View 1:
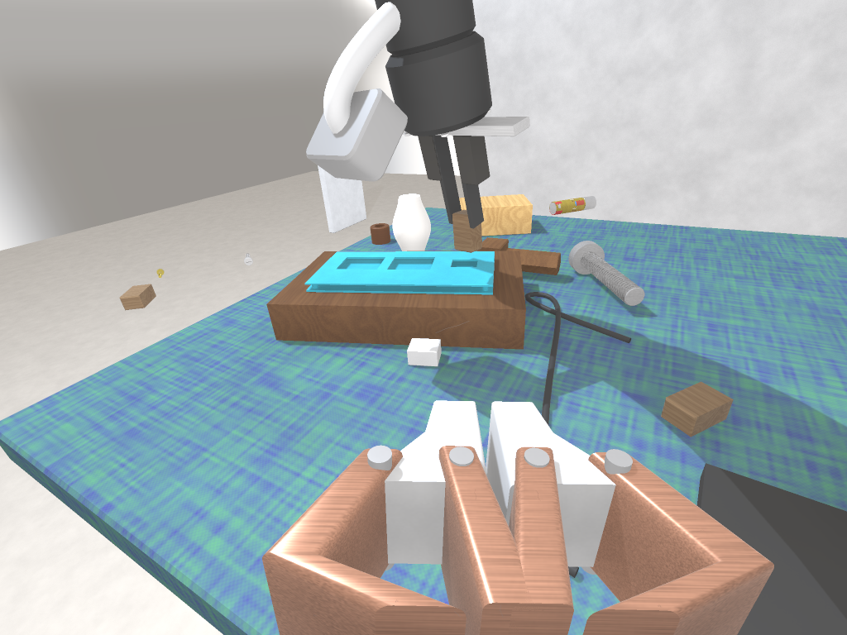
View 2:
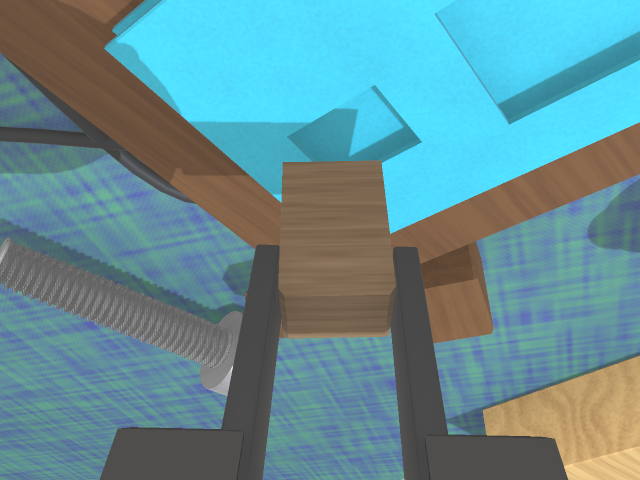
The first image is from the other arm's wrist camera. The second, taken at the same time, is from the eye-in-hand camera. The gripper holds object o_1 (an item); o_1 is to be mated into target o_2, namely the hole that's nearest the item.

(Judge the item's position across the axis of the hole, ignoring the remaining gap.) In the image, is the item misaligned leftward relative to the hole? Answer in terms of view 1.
No
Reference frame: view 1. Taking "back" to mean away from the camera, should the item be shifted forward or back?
back
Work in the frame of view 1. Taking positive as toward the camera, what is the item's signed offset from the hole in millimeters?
+2.6 mm
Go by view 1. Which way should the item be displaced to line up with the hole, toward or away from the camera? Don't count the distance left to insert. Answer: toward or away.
away
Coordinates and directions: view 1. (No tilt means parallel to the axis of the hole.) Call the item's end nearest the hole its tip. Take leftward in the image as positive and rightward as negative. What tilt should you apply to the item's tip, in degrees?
2°
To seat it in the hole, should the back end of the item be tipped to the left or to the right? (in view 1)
right
